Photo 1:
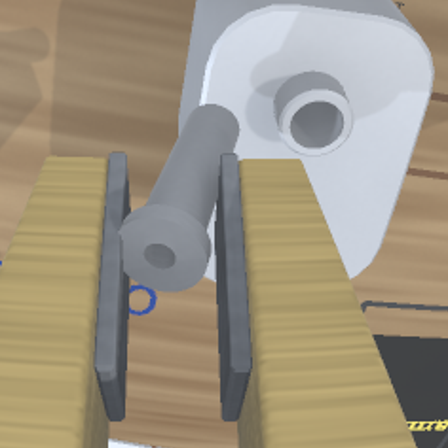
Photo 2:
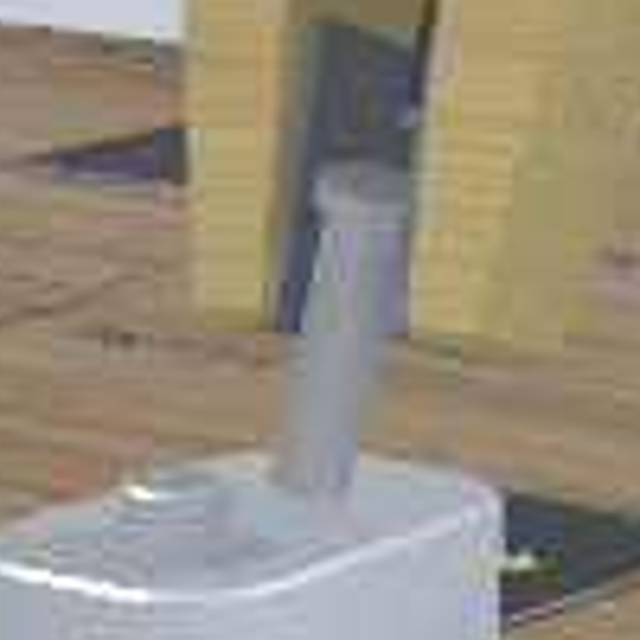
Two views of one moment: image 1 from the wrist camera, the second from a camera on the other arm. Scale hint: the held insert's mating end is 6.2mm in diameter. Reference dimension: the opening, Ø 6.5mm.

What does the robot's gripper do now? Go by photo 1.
Swing the held insert's rear end 13° right and 4° farther from the camera, pivoting on its tip. Move the held insert 1.19 cm right and 0.33 cm farther from the camera. Then slide it straight in.
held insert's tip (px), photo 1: (212, 127)
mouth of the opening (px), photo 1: (317, 125)
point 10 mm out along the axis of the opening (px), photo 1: (333, 171)
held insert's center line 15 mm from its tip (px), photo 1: (182, 200)
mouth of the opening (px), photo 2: (175, 478)
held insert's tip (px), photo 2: (309, 486)
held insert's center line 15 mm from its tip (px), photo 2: (350, 297)
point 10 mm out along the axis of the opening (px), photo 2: (174, 350)
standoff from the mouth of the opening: 0.09 cm
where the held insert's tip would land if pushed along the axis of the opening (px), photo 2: (309, 497)
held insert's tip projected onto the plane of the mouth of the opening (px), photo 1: (212, 124)
